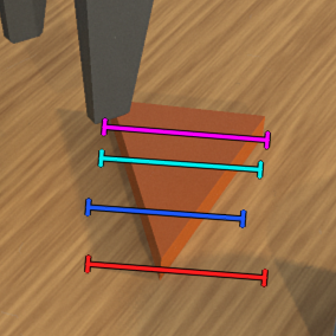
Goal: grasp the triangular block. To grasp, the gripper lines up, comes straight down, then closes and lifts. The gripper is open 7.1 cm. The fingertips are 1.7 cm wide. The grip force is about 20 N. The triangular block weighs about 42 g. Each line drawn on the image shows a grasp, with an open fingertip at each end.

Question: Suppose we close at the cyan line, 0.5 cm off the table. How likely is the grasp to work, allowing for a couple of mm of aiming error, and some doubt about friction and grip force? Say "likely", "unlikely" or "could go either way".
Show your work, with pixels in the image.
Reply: Open fingertips: (101, 158) and (260, 169)
Way in: clear.
The fingers overlap it by 0.7 cm from their tips.
Width at the pads: 5.5 cm
Once gripped, the pads press on it about 20° from head-on.
Weight: about 42 g
Center of mass: (179, 163), 0.2 cm horizontally from the middle of where it's gripped
The pads can hold that.
Answer: likely
